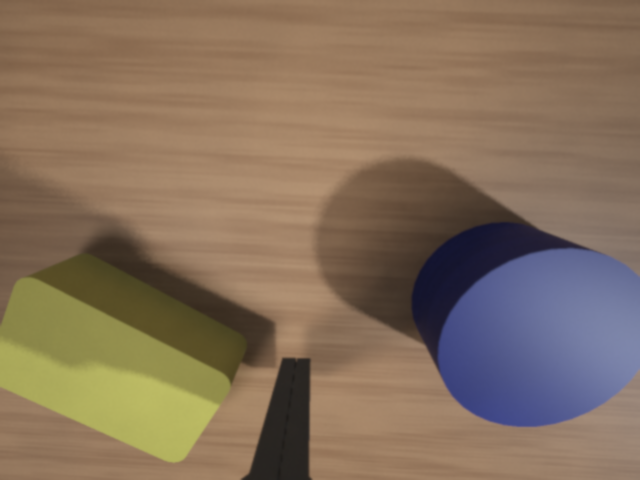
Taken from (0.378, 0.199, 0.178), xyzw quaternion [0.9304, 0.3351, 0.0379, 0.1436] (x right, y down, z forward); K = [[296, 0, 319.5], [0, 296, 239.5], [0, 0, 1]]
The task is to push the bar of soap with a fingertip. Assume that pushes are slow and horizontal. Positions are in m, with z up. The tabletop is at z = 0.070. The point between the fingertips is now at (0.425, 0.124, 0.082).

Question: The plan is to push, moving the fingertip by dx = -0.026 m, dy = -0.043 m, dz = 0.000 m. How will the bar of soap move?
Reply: It slides, and turns clockwise by about 20° (seen from above).

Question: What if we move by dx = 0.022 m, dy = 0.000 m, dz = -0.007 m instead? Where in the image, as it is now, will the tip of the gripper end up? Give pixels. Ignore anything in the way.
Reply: (338, 396)

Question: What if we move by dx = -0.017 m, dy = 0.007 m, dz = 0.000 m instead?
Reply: (273, 347)
